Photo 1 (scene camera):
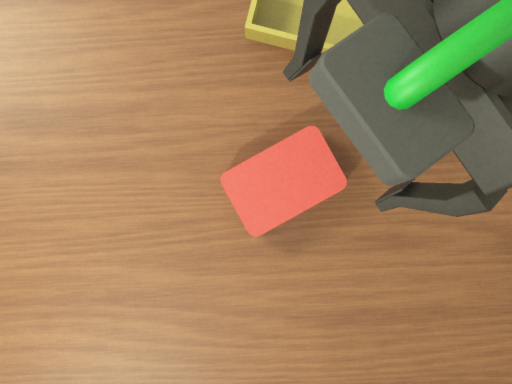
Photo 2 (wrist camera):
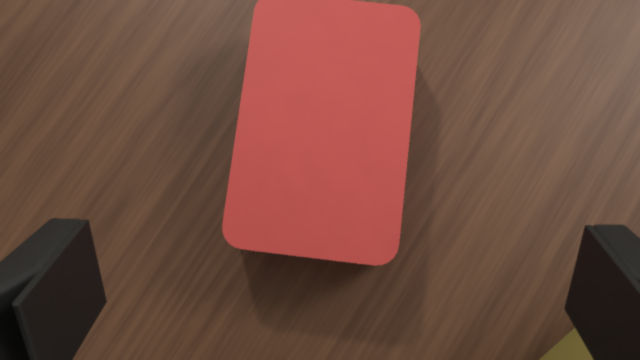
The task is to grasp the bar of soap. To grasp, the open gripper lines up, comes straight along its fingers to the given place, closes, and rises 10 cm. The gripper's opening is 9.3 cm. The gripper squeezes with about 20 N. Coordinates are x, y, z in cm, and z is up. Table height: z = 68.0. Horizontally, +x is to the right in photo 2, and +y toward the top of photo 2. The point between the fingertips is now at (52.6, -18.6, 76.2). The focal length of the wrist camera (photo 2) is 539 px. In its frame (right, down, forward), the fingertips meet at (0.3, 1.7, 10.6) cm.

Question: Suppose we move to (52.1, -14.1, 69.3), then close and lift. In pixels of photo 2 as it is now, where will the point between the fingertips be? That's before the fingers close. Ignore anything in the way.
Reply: (317, 128)

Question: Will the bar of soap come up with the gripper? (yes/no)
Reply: yes
